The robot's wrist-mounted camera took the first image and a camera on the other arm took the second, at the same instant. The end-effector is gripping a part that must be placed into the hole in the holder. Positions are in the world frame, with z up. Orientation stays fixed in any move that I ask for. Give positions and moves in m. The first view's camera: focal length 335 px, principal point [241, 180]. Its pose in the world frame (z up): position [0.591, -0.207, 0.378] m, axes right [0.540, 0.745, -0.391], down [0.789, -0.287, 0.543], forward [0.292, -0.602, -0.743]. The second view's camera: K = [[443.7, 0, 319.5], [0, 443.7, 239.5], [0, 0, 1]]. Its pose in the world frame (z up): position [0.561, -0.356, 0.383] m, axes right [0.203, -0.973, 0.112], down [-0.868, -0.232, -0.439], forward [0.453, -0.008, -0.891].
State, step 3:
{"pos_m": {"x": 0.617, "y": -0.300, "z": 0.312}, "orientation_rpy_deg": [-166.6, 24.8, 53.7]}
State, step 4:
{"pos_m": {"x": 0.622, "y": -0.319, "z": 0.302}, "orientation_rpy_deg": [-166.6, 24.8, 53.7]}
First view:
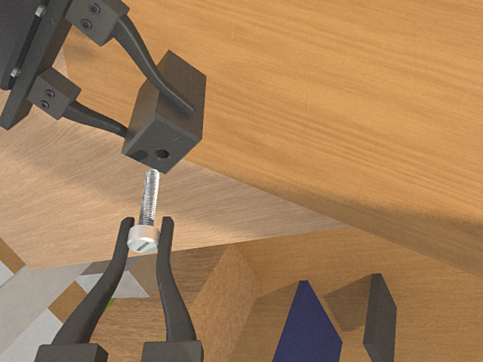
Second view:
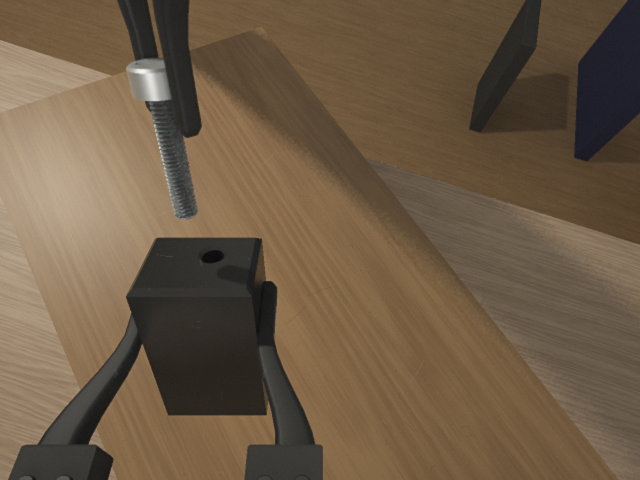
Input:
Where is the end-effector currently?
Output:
{"x": 0.622, "y": -0.319, "z": 0.302}
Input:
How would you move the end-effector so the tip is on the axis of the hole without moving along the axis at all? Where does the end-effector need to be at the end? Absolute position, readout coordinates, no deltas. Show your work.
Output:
Now at {"x": 0.622, "y": -0.319, "z": 0.302}
Move by {"x": 0.004, "y": -0.003, "z": -0.002}
x: 0.622 + 0.004 = 0.626
y: -0.319 - 0.003 = -0.322
z: 0.302 - 0.002 = 0.300
Final answer: {"x": 0.626, "y": -0.322, "z": 0.300}
